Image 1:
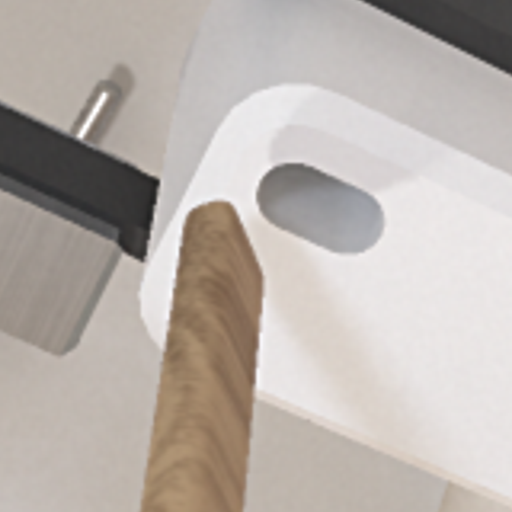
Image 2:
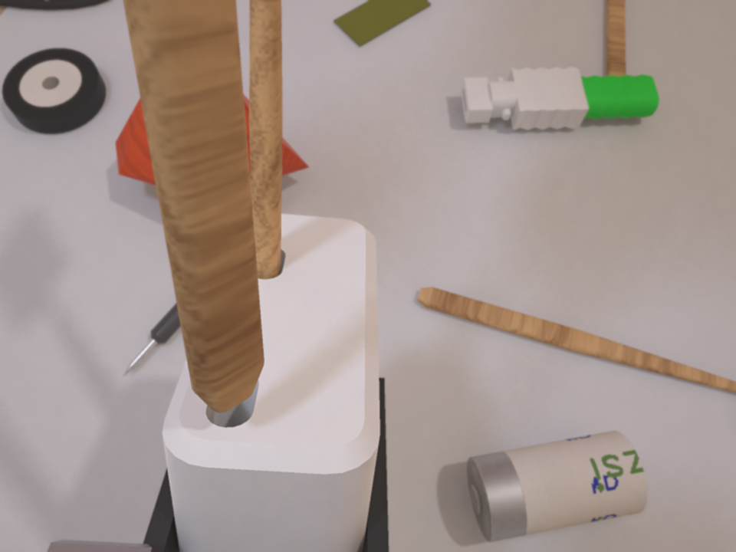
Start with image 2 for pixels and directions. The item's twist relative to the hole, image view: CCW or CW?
CW
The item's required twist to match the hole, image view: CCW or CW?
CCW
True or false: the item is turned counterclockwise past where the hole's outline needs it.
False
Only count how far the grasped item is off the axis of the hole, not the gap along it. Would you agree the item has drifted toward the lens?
Yes
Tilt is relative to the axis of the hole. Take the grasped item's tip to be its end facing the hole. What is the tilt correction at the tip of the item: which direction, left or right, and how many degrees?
Left, 3°
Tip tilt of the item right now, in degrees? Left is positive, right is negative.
-3°
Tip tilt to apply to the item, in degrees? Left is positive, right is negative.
+3°
